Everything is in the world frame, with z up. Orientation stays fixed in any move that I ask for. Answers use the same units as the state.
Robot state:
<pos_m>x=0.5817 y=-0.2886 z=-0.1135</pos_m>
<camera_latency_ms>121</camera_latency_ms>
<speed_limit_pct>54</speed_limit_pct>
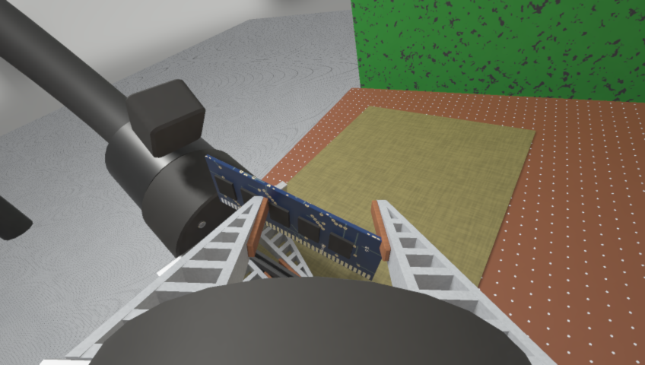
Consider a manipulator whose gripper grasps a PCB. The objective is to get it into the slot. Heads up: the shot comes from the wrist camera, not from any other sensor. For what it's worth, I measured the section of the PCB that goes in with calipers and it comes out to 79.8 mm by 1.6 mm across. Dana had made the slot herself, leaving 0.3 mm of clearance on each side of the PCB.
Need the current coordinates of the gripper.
x=0.5817 y=-0.2886 z=-0.1135
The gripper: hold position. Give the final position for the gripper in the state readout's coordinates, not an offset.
x=0.5817 y=-0.2886 z=-0.1135
